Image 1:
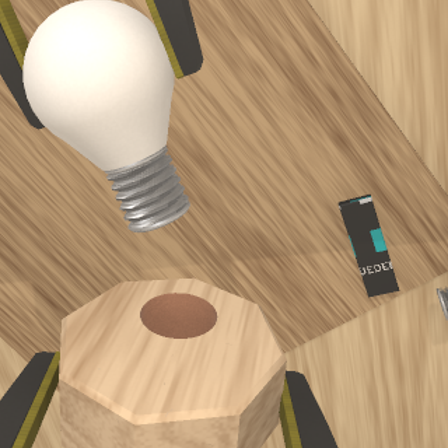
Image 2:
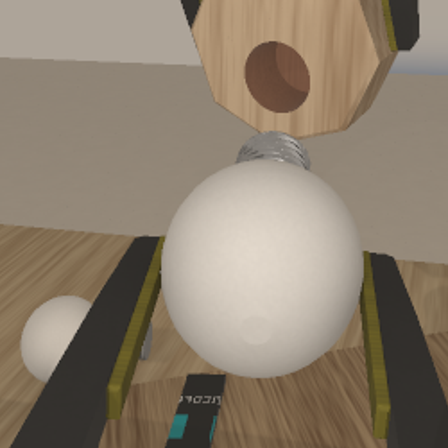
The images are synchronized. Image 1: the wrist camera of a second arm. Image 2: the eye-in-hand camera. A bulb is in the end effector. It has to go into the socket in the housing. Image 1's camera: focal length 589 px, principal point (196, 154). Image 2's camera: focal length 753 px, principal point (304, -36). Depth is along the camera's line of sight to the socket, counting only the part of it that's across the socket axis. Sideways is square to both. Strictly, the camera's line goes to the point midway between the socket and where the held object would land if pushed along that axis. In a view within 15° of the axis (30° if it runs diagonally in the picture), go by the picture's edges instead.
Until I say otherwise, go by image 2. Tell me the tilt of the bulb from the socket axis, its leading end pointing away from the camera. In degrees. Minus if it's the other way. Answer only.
19
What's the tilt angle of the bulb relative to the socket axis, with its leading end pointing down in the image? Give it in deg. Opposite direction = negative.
-17
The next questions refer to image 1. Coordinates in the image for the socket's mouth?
(178, 314)
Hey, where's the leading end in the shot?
(160, 217)
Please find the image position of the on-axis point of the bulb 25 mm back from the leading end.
(121, 125)
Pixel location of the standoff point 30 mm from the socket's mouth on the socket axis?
(184, 197)
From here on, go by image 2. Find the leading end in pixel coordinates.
(273, 164)
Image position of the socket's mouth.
(276, 77)
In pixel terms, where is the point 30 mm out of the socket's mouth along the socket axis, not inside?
(211, 117)
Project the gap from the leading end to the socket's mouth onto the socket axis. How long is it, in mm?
17.8 mm
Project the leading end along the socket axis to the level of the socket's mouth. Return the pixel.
(306, 136)
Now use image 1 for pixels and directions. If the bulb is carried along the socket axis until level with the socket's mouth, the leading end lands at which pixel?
(158, 279)
